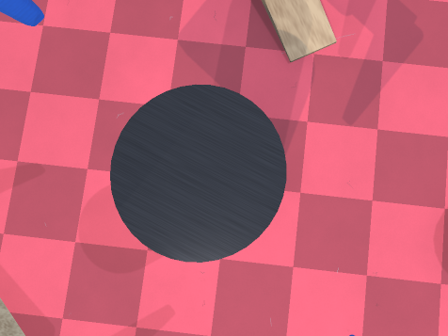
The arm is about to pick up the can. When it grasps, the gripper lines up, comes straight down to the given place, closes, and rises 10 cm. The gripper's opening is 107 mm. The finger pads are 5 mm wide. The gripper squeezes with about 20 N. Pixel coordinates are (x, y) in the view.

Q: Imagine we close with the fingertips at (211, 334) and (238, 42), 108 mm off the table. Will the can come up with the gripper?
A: Yes.
